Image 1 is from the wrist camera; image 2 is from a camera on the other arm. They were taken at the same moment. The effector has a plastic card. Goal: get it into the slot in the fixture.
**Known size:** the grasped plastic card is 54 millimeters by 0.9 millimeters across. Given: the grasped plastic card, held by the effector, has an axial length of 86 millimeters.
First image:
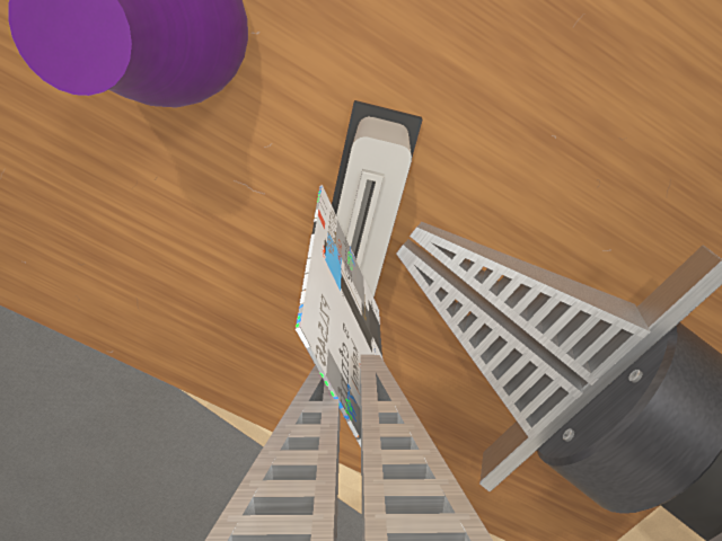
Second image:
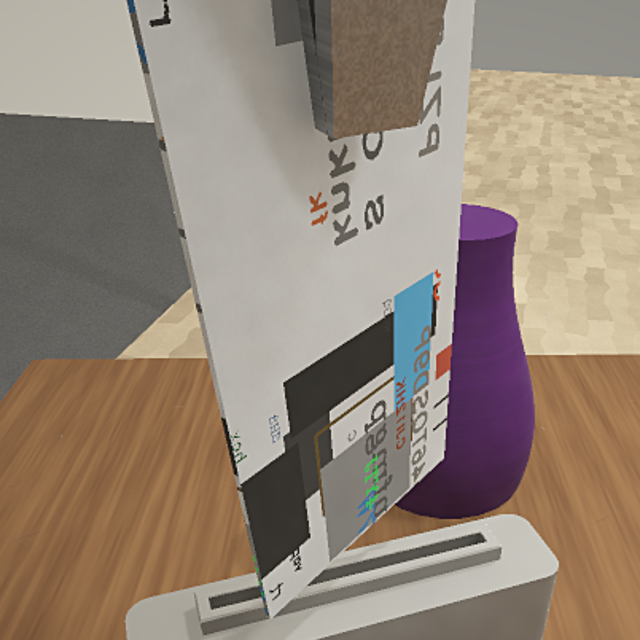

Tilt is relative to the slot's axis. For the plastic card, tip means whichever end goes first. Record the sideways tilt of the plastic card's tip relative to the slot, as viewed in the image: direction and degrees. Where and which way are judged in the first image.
Left, 4°
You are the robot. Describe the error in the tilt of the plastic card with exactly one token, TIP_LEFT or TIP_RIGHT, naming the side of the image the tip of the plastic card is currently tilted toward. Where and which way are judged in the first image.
TIP_LEFT
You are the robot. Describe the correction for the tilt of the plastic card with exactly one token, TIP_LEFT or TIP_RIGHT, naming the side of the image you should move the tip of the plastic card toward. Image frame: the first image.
TIP_RIGHT
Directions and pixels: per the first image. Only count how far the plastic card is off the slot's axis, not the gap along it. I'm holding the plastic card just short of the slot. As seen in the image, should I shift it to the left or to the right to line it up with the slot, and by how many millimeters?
To the right, 1.1 mm
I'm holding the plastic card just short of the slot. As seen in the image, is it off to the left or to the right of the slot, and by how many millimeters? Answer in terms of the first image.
To the left, 1.1 mm
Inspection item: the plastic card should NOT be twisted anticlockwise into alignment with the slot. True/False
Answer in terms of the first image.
True
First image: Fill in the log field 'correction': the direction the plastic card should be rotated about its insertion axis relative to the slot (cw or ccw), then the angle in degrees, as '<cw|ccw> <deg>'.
cw 35
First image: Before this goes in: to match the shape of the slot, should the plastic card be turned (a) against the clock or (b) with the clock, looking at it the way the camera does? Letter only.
b
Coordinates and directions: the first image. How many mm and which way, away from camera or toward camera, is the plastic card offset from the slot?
3.1 mm toward the camera.
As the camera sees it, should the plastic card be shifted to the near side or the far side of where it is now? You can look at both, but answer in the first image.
the far side
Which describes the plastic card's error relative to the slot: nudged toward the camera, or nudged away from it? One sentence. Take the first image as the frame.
It's nudged toward the camera.
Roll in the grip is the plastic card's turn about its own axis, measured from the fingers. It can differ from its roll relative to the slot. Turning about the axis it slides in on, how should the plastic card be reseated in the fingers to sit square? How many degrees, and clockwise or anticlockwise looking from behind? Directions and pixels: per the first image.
22 degrees clockwise
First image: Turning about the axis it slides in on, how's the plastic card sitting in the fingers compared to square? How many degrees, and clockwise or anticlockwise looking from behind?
22 degrees anticlockwise
